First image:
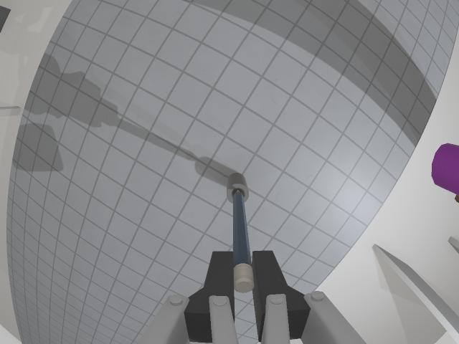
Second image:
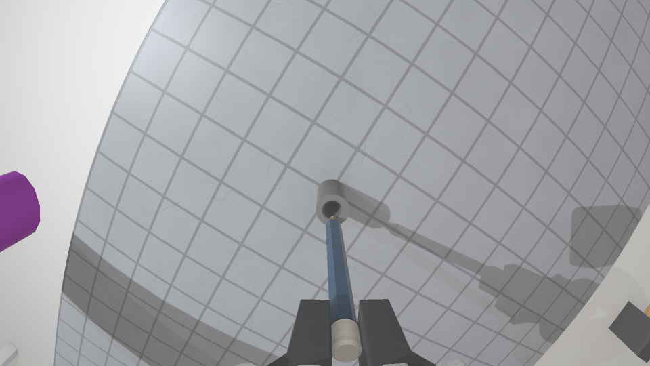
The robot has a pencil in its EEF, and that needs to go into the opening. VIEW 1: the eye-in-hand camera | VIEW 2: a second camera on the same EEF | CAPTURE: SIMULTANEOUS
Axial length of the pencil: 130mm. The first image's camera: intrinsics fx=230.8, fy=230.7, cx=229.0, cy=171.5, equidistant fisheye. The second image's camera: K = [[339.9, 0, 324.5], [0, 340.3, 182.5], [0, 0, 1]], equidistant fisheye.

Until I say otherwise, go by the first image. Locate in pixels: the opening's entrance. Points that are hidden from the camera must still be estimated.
(237, 194)
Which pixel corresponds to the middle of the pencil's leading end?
(237, 190)
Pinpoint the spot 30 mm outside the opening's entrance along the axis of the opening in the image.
(239, 206)
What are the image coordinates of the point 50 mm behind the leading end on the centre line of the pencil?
(239, 212)
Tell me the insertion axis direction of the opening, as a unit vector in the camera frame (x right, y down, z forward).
[0.00, -0.24, 0.97]
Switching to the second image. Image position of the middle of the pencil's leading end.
(332, 216)
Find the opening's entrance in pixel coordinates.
(332, 210)
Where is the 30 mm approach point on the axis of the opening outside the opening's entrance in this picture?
(333, 227)
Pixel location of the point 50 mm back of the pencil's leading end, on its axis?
(335, 247)
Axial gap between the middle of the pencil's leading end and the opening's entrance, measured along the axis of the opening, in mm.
0.2 mm
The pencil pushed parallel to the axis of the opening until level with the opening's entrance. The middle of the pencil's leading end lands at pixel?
(332, 216)
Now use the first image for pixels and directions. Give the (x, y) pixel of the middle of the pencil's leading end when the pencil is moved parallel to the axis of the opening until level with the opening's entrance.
(237, 190)
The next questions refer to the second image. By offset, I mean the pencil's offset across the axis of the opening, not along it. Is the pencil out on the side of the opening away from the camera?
Yes
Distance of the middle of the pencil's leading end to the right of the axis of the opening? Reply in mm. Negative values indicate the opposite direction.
-0.3
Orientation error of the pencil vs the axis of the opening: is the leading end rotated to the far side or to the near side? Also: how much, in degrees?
far side, 1 deg
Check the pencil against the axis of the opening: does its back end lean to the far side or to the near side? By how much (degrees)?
near side, 1 deg
